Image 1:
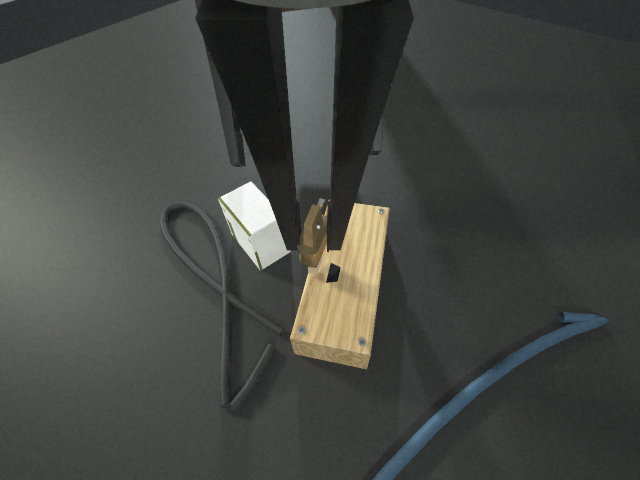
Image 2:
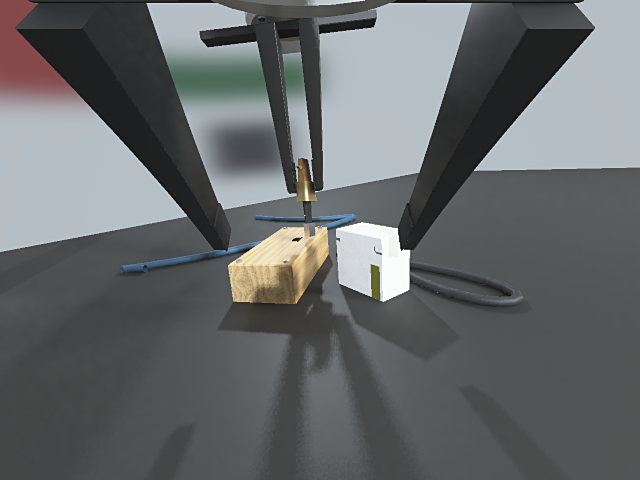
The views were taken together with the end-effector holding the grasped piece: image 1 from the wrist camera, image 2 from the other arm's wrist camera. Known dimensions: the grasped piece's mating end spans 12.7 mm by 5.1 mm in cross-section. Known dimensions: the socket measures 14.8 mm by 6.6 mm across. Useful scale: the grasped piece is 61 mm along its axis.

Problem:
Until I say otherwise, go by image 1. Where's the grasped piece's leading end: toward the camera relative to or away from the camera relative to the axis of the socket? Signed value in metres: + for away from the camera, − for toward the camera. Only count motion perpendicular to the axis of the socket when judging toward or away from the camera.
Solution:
0.0040
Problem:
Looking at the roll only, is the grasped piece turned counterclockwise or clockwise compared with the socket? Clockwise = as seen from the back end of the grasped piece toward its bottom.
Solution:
clockwise
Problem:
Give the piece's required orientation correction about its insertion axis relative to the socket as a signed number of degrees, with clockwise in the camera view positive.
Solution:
-7.4°
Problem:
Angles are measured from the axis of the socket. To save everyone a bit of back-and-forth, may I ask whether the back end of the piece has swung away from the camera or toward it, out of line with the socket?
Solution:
Toward
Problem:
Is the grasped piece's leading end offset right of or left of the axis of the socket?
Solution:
left
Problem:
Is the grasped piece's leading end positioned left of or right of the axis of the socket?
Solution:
left
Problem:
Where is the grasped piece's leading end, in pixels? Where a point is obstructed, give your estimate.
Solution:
(315, 266)
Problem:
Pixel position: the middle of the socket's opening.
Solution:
(333, 273)
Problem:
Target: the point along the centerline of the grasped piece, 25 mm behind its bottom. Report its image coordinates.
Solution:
(314, 248)
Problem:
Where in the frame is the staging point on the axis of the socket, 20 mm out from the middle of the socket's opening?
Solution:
(333, 255)
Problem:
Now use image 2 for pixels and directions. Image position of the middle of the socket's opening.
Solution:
(296, 239)
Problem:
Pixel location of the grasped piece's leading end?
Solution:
(309, 236)
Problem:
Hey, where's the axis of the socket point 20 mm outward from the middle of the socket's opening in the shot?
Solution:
(294, 215)
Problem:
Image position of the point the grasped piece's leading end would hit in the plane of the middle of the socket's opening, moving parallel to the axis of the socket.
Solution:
(310, 239)
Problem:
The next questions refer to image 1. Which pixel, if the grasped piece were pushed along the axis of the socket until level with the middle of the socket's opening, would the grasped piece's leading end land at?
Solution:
(316, 268)
